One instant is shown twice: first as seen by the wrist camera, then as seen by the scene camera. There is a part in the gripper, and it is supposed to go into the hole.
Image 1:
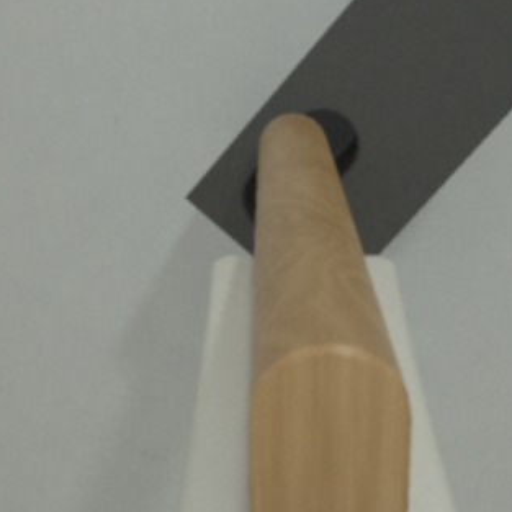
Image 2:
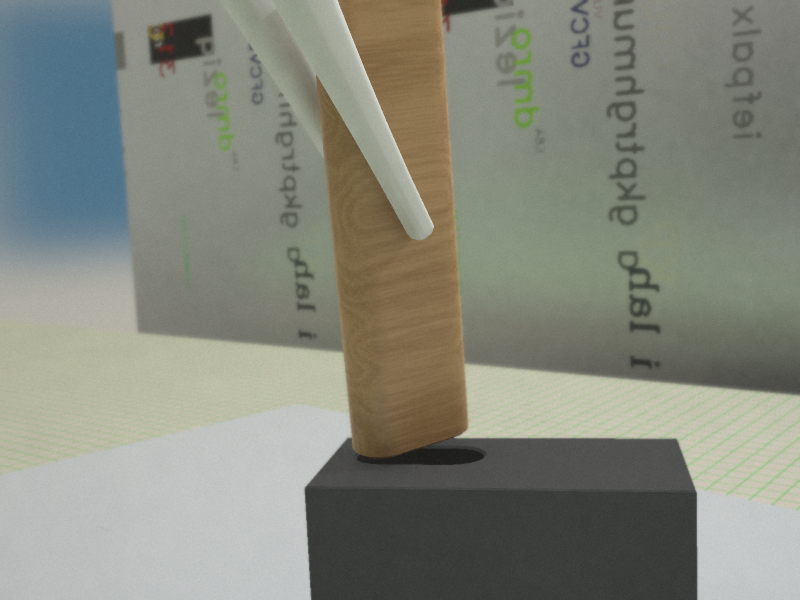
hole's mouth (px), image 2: (419, 454)

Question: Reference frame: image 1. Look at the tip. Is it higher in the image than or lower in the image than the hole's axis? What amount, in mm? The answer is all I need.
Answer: 1.4 mm lower

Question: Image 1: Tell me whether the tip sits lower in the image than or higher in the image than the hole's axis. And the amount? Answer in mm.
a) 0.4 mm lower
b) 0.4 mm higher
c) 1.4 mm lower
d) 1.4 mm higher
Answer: c
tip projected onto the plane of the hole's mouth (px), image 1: (294, 178)

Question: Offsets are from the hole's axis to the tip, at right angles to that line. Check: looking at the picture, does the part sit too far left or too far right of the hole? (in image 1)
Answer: Too far left

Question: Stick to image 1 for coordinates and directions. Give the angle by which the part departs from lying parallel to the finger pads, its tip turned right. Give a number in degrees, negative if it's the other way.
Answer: 0
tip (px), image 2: (411, 437)
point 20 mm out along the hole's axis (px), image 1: (292, 189)
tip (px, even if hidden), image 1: (292, 181)
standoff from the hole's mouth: 4.0 mm

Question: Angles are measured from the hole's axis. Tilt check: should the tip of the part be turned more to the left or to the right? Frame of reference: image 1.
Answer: right
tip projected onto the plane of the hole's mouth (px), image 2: (412, 454)

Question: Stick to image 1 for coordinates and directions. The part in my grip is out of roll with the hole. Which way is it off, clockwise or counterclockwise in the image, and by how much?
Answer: Counterclockwise, by 40°.

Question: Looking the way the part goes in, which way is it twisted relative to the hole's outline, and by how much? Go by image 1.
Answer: Counterclockwise, 40°

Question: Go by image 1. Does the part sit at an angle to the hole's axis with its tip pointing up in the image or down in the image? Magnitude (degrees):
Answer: 6 degrees up

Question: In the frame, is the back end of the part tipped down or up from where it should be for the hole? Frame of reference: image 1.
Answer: down
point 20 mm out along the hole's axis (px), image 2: (416, 370)
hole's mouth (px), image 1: (299, 172)
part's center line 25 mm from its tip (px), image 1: (297, 219)
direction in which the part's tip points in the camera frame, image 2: [0.08, 0.96, 0.26]
